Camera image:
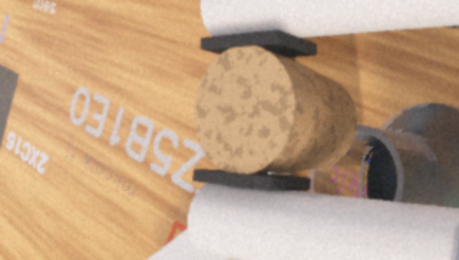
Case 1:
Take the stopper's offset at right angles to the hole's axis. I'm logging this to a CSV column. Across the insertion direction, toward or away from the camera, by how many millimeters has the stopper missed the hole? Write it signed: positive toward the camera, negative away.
-3
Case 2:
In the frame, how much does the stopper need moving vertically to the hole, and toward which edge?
11 mm, toward the bottom edge
